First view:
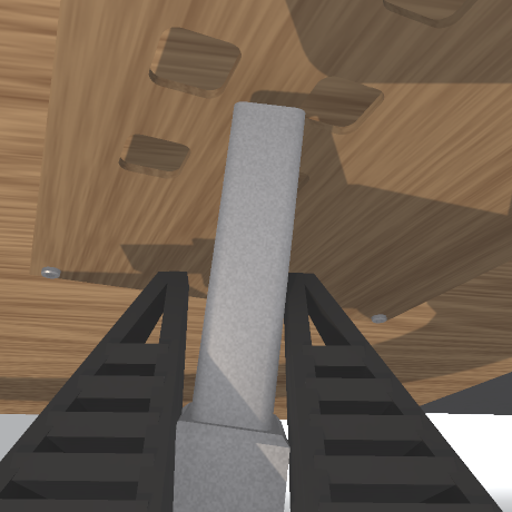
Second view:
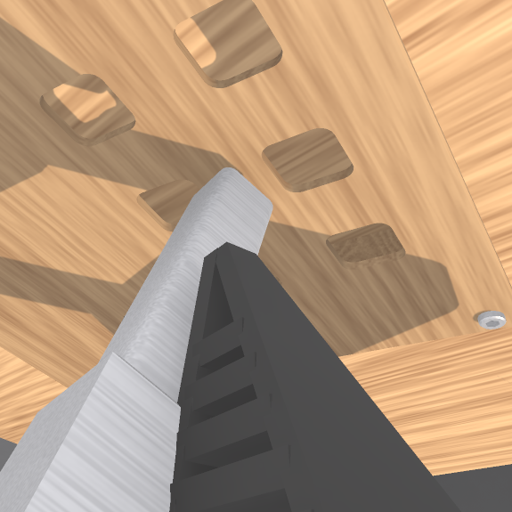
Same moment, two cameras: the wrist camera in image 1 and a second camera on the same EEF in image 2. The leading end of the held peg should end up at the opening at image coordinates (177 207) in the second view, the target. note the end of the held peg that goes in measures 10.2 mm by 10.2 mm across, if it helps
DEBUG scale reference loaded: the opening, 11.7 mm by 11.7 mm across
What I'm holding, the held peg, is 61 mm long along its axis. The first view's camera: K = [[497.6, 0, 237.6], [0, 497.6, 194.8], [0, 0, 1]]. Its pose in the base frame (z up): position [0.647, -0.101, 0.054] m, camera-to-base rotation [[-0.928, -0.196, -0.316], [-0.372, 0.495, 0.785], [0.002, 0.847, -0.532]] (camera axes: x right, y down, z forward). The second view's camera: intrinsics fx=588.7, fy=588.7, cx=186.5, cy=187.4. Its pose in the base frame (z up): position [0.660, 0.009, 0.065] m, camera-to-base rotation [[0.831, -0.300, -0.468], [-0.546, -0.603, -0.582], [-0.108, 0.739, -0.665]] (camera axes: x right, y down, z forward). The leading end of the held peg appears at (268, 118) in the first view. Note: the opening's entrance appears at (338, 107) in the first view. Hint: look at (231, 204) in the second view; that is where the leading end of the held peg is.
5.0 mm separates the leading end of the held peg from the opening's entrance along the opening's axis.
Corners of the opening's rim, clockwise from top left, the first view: (325, 72), (390, 93), (349, 137), (289, 121)
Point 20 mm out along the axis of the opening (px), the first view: (354, 215)
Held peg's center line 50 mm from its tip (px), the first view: (223, 484)
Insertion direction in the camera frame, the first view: [0.00, -0.85, 0.53]
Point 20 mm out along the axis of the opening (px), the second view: (162, 308)
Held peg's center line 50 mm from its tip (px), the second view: (99, 497)
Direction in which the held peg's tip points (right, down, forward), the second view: [0.29, -0.48, 0.83]
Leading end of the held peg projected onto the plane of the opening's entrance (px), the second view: (233, 181)
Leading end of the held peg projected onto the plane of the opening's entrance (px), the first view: (267, 94)

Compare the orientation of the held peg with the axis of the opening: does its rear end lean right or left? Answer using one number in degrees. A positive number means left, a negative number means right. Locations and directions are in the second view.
12

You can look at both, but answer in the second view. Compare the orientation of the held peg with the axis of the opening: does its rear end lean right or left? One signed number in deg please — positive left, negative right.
12

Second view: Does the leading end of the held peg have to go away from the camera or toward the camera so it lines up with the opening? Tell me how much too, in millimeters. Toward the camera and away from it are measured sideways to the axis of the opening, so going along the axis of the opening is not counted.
Away, 8.2 mm

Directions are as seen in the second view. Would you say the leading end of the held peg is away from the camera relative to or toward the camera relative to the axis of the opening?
Toward

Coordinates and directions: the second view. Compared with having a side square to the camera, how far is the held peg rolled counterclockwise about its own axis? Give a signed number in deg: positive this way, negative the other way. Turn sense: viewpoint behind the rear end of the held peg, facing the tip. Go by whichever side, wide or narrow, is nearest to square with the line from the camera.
-21

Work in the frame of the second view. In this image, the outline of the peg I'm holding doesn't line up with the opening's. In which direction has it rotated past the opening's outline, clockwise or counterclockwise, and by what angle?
Counterclockwise, 21°.

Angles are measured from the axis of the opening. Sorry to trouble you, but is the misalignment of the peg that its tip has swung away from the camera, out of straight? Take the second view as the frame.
Yes

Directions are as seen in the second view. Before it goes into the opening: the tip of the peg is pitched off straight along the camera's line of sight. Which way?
Away from the lens

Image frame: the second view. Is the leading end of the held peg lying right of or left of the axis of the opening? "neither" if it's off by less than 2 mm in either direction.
Right

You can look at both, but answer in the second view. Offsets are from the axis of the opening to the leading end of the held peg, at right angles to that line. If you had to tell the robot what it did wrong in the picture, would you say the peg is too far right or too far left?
I'd say it's too far right.

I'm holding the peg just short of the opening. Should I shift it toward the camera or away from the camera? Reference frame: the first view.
I should shift it away from the camera.
